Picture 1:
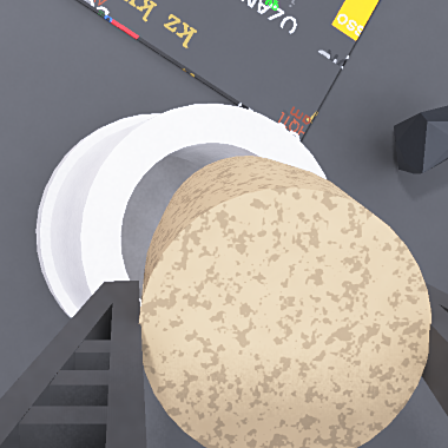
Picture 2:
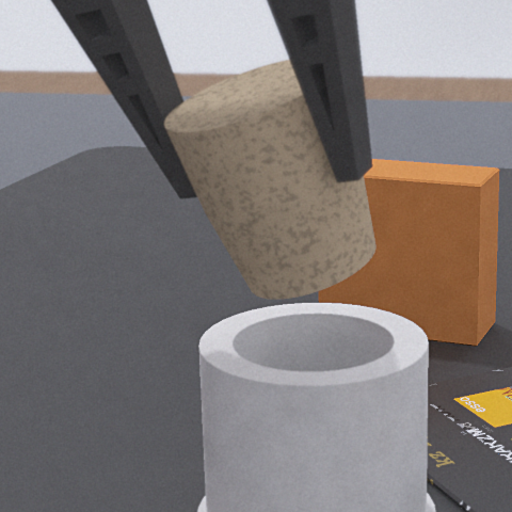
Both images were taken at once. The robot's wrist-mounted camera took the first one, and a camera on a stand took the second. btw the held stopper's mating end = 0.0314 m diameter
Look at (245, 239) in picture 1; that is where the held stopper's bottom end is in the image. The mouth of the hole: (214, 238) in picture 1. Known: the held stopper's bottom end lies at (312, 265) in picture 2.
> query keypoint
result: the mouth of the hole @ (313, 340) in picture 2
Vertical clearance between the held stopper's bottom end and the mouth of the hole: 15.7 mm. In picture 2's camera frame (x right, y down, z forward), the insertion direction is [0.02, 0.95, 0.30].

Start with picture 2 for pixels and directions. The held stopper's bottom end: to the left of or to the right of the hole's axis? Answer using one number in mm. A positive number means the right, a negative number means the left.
0.1
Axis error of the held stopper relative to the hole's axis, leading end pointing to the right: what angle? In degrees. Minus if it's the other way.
18
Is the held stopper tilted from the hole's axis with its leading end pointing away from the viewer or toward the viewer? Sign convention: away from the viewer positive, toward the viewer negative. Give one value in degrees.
6
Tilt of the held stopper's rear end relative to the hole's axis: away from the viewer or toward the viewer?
toward
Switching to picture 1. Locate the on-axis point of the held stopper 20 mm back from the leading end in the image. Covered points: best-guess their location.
(264, 283)
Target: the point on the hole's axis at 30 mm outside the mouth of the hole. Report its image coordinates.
(280, 244)
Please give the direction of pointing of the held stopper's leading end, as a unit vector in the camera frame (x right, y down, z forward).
[0.00, -0.15, 0.99]
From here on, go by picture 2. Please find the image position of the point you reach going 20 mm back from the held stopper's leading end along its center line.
(278, 173)
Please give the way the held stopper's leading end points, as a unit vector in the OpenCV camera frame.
[0.33, 0.87, 0.37]
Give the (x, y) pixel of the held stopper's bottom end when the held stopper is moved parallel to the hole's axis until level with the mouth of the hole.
(313, 340)
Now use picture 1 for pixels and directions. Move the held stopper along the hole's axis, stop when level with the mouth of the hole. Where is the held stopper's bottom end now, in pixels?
(214, 237)
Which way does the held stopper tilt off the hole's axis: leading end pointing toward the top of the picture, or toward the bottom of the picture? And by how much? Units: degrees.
16 degrees up
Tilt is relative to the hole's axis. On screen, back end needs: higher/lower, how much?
Higher, 16°
